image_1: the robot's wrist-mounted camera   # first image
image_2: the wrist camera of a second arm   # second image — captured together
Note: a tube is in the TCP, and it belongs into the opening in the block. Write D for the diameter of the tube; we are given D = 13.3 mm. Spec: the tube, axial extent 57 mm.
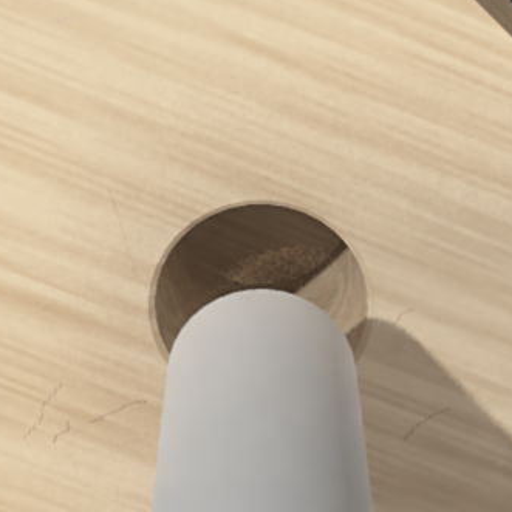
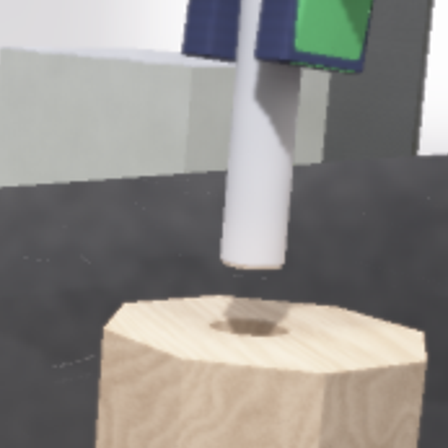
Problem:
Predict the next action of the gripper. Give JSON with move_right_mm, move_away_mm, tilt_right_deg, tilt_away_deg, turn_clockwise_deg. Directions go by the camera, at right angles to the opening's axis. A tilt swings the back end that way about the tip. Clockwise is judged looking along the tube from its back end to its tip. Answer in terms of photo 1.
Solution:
{"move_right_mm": 0.0, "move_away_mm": 0.7, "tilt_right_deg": 0, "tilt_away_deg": 0, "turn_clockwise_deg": 0}
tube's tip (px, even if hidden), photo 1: (261, 371)
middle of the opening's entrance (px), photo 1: (261, 307)
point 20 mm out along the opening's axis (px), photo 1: (261, 420)
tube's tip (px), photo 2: (251, 264)
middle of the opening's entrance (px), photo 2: (249, 326)
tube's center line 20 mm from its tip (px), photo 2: (260, 169)
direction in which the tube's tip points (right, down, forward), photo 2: [-0.05, 0.98, 0.22]
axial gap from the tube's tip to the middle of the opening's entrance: 13.5 mm
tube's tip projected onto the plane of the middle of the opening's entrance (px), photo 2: (246, 326)
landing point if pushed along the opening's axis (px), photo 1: (261, 299)
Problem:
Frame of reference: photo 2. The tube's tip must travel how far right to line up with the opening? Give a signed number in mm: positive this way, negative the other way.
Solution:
0.5
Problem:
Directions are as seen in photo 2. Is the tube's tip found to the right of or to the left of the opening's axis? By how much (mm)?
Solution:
0.5 mm left
